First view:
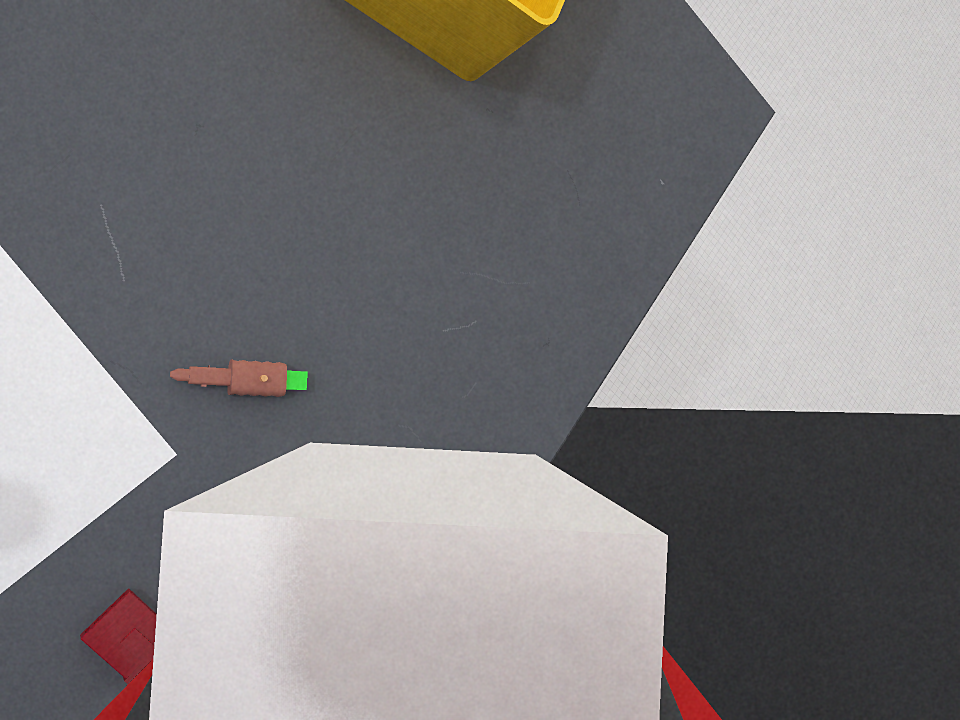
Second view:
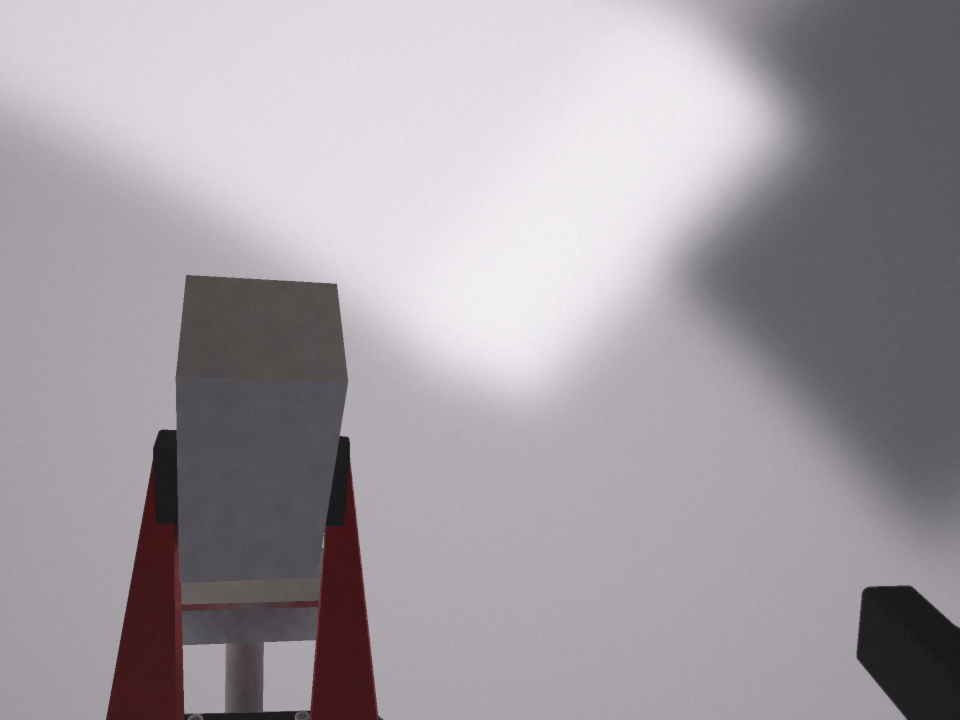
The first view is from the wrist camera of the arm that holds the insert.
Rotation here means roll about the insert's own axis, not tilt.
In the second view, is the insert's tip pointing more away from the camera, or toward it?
Toward
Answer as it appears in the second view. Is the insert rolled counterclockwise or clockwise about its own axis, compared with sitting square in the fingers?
Counterclockwise
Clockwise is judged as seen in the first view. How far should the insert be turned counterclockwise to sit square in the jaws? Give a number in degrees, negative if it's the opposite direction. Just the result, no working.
4
